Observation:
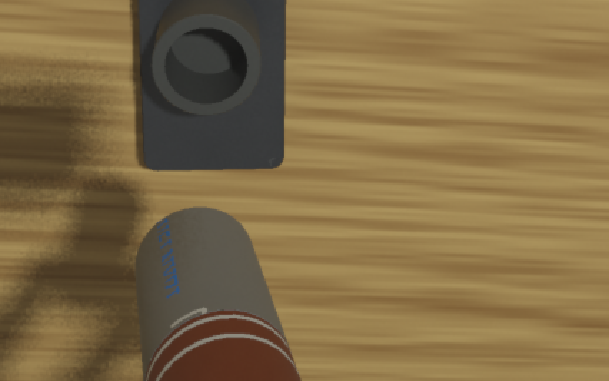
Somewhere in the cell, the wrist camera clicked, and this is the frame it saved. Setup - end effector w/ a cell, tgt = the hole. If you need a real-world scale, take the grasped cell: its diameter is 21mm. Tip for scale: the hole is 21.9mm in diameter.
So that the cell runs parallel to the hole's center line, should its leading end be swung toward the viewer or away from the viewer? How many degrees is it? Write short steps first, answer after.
If it were straight, the cell would be seen about 35° from end-on
It's seen about 26° from end-on
Its tail end leans 35 - 26 = 9° toward the viewer, so its leading end points away from the viewer
Answer: 9 degrees toward
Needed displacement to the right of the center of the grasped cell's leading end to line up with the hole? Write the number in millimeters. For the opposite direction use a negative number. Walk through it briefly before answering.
Leading end at (195, 262), hole at (206, 66)
Gap along the axis ≈ 87.4 mm
Pushed straight in, it lands at (209, 65)
Its miss has a component of 3.2 px to the right
Scale that way ≈ 3.79 px/mm
Offset = 3.2 / 3.79 = 0.8 mm
Answer: -0.8
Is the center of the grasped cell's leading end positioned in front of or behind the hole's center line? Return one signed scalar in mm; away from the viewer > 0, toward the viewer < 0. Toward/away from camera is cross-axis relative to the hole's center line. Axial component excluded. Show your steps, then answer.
Leading end at (195, 262), hole at (206, 66)
Gap along the axis ≈ 87.4 mm
Pushed straight in, it lands at (209, 65)
Its miss has a component of 0.7 px toward the viewer
Scale that way ≈ 3.48 px/mm
Offset = 0.7 / 3.48 = 0.2 mm
Answer: -0.2
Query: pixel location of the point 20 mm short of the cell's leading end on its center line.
(207, 320)
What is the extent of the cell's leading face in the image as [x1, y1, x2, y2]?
[135, 206, 253, 318]
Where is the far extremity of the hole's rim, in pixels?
(203, 103)
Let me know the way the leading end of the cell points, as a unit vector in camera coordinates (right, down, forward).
[-0.23, -0.15, 0.96]
